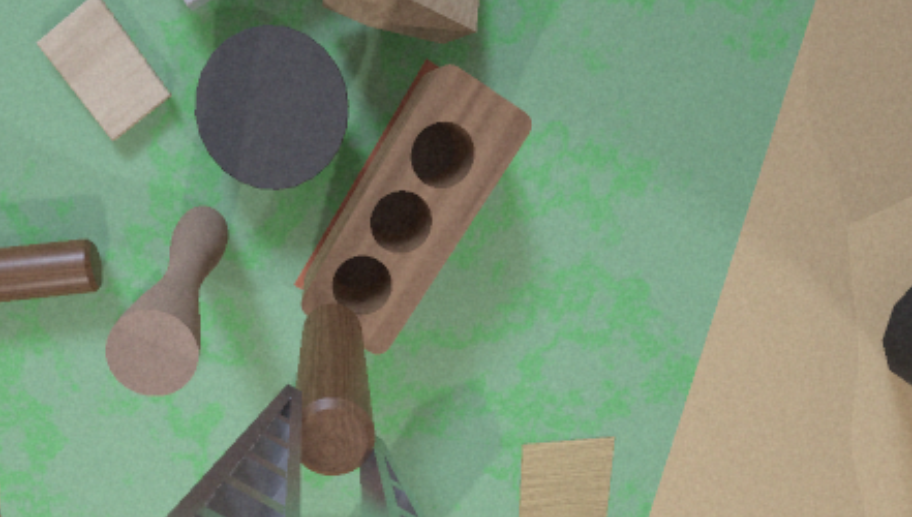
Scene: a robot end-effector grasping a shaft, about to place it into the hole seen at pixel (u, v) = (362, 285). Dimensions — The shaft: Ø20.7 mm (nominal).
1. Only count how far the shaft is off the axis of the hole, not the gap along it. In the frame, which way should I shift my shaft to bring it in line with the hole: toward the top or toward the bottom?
top
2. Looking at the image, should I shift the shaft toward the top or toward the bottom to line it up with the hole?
Shift it toward the top of the image.
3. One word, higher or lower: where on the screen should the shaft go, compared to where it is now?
higher
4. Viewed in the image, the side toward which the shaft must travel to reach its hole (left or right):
Right
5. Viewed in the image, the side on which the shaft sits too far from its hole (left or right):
Left
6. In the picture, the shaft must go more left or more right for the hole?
More right
